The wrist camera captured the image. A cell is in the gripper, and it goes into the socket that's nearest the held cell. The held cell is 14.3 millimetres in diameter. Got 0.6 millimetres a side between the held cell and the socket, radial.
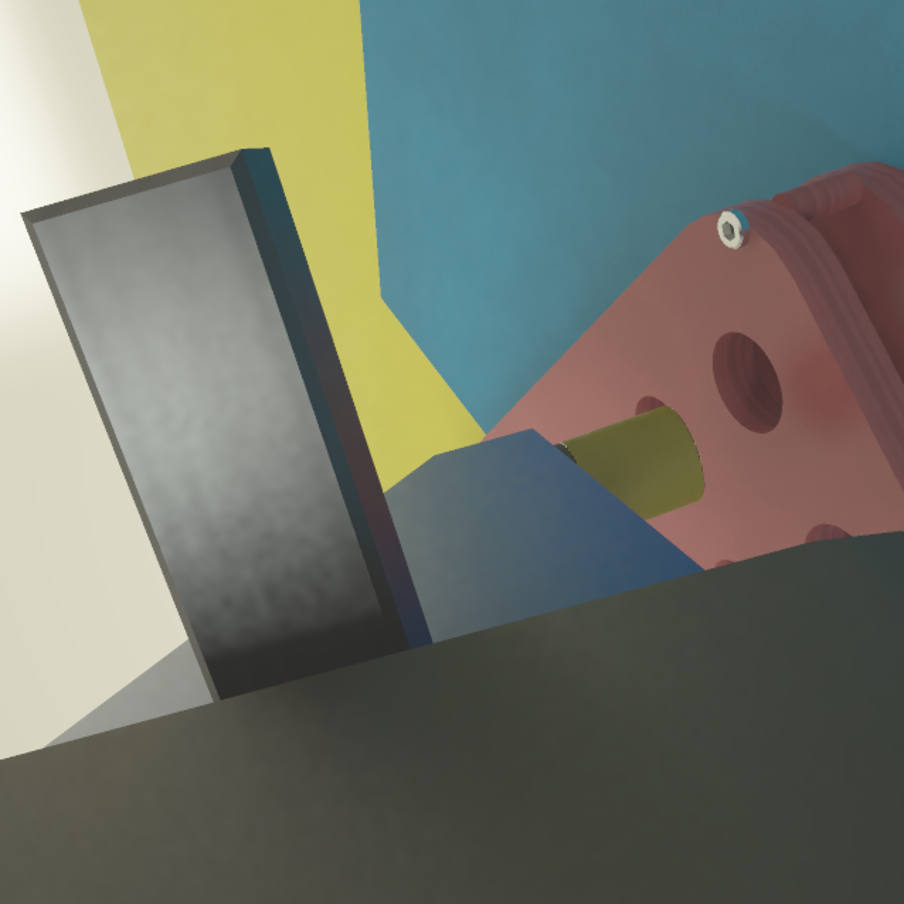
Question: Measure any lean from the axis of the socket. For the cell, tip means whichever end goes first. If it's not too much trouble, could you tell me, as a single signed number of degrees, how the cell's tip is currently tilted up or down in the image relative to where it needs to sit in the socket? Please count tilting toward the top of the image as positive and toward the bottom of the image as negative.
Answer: -3.7°
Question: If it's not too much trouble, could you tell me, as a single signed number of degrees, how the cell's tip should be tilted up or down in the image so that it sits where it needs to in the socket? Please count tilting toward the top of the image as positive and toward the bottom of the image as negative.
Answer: +3.7°
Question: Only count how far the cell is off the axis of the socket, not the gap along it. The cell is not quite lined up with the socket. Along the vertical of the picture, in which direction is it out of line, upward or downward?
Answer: Downward
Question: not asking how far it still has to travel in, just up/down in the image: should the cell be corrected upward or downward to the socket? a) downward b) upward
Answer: b
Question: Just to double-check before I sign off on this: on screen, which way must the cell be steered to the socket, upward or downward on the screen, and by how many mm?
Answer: Upward, 5.5 mm
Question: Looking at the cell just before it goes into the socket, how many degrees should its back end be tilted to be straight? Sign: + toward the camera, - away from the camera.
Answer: +11.1°
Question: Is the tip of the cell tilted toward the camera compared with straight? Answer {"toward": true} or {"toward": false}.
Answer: {"toward": true}
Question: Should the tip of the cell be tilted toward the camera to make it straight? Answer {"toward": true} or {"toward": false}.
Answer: {"toward": false}
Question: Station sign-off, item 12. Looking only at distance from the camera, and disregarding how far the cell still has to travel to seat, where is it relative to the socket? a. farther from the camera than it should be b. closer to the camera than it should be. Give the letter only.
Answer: a
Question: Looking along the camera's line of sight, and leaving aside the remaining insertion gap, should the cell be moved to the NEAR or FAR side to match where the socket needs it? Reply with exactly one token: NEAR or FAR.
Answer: NEAR
